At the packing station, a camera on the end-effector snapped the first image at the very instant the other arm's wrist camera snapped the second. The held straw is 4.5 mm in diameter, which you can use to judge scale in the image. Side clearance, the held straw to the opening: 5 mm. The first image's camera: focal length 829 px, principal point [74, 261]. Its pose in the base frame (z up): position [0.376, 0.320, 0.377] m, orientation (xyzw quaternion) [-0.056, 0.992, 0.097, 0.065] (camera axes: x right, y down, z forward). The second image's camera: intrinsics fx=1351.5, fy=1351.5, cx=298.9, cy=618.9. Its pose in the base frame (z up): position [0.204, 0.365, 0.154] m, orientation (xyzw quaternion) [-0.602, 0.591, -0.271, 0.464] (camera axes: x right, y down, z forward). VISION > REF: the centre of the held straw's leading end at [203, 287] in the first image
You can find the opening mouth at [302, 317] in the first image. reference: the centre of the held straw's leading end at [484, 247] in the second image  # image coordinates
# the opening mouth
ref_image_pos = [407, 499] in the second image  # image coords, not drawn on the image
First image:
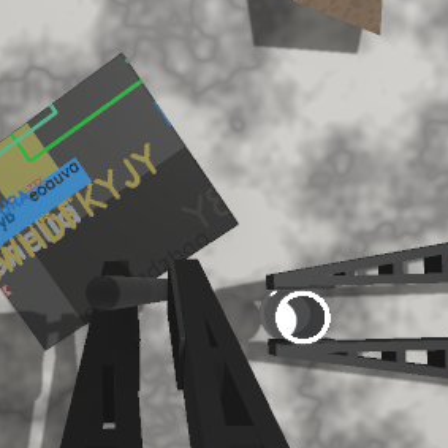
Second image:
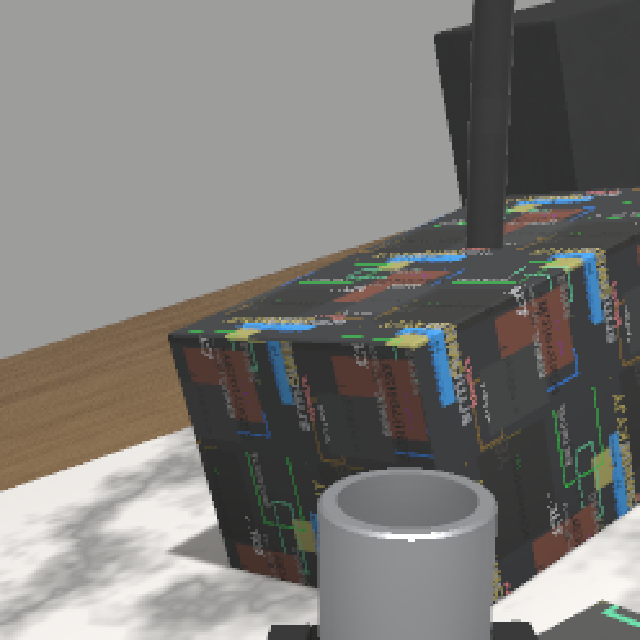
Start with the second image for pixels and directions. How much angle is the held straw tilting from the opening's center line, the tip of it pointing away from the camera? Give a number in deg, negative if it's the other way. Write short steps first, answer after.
If it were straight, the held straw would be seen about 78° from end-on
It's seen about 85° from end-on
Its rear end leans 85 - 78 = 7° farther from the camera, so its tip points closer to the camera
=> -7
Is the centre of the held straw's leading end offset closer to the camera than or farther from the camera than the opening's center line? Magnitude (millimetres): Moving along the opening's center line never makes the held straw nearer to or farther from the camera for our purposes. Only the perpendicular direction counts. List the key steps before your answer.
Tip at [484, 247], opening at [407, 499]
Gap along the axis ≈ 17.9 mm
Pushed straight in, it lands at [477, 395]
Its miss has a component of 104.6 px farther from the camera
Scale that way ≈ 3.1 px/mm
Offset = 104.6 / 3.1 = 33.7 mm
=> Farther, 33.7 mm
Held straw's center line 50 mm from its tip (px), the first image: [187, 288]
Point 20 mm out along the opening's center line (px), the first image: [313, 320]
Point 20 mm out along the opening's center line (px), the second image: [411, 303]
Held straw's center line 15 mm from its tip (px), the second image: [489, 110]
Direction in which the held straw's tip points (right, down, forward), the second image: [0.01, 0.93, 0.36]
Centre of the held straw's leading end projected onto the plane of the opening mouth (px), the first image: [201, 287]
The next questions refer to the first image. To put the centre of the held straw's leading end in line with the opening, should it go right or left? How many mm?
Right, 33.0 mm
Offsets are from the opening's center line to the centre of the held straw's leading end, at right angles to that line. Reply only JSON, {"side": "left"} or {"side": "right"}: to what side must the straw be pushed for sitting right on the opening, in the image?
{"side": "right"}
